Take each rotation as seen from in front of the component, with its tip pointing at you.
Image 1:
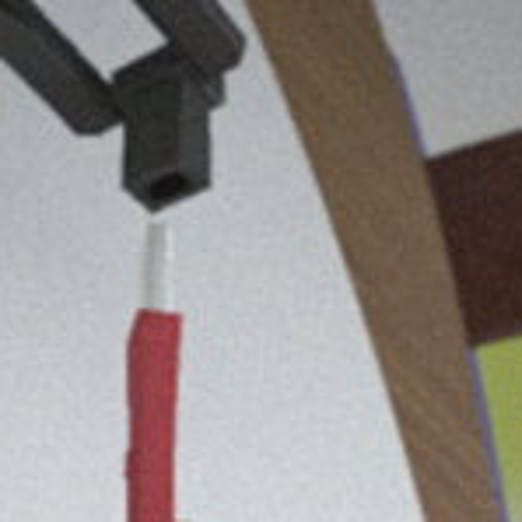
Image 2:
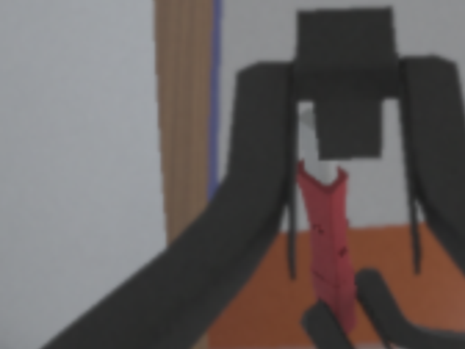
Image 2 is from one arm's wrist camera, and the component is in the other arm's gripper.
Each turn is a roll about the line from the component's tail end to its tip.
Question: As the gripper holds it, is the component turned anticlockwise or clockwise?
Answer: anticlockwise
